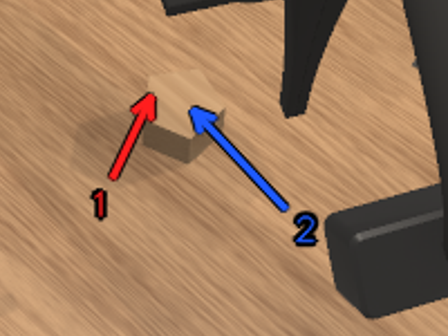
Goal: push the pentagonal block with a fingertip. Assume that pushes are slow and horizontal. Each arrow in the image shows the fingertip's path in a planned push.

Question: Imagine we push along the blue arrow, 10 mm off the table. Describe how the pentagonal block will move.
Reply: It slides, and turns counterclockwise by about 25° (seen from above).
